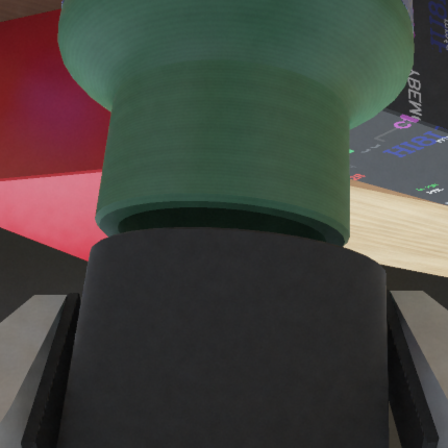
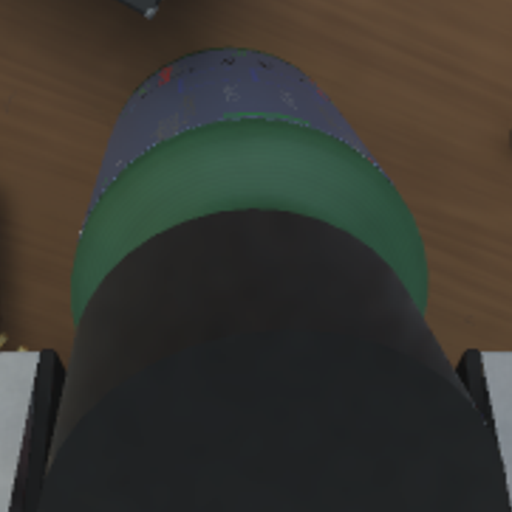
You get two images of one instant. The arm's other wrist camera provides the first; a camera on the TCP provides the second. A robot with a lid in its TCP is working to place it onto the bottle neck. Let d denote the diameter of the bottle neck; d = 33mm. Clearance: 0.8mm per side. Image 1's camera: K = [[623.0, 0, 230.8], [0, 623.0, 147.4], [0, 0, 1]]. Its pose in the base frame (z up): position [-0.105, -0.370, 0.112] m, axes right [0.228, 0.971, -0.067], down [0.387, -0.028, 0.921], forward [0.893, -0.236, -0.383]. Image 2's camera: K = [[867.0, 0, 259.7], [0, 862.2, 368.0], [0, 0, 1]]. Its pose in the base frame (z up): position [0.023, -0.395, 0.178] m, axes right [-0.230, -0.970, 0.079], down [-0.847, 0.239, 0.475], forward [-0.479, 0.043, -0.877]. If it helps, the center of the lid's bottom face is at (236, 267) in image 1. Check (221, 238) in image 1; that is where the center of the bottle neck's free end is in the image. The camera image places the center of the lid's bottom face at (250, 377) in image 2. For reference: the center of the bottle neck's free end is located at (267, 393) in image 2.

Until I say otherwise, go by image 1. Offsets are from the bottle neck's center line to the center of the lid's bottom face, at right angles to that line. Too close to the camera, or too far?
Too far.

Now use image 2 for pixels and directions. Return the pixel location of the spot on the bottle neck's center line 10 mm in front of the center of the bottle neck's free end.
(275, 440)

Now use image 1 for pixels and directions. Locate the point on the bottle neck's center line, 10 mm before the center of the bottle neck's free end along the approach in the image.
(215, 316)

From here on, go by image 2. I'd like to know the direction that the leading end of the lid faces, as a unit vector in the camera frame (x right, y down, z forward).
[-0.09, -0.48, 0.87]

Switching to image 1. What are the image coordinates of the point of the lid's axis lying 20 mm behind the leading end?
(224, 430)

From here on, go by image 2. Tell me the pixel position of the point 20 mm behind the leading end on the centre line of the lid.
(267, 485)

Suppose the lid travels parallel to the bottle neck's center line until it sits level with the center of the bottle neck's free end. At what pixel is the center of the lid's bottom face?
(248, 365)

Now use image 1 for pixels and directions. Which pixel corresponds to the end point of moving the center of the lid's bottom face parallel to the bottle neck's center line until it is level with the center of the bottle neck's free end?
(238, 246)

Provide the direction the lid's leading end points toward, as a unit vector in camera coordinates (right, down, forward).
[0.08, -0.92, 0.39]

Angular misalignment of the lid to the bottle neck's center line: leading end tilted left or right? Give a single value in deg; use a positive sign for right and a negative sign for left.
1

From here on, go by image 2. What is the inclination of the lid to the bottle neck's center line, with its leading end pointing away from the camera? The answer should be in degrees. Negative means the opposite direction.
-1

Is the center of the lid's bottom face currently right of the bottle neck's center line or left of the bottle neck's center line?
left
